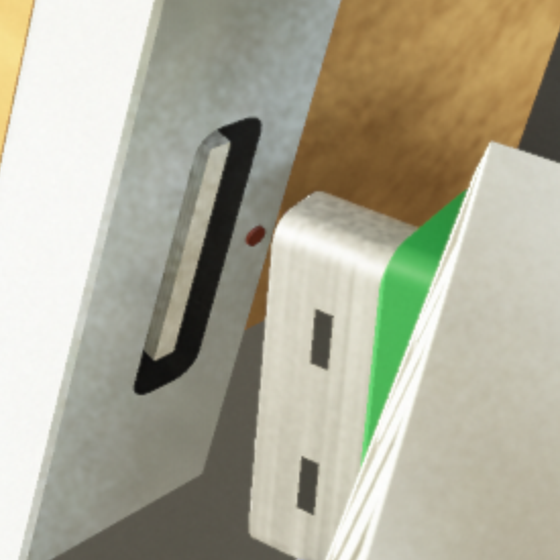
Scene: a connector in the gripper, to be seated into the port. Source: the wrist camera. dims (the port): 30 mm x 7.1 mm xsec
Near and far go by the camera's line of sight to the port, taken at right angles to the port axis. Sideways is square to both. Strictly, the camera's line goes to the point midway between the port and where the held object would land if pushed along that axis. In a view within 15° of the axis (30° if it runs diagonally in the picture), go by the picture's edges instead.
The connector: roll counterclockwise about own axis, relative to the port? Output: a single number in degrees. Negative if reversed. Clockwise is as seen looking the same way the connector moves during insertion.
0

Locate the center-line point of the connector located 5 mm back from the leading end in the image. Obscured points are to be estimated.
(338,388)

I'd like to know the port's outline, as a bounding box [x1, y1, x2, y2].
[136, 119, 259, 394]

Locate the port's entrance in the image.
(196,259)

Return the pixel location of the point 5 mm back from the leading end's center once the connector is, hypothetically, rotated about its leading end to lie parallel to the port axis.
(326,406)

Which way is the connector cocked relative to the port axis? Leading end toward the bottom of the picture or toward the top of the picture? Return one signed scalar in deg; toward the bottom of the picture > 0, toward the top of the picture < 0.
18

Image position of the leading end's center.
(285,365)

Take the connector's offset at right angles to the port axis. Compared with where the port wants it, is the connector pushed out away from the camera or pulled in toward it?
Pulled in
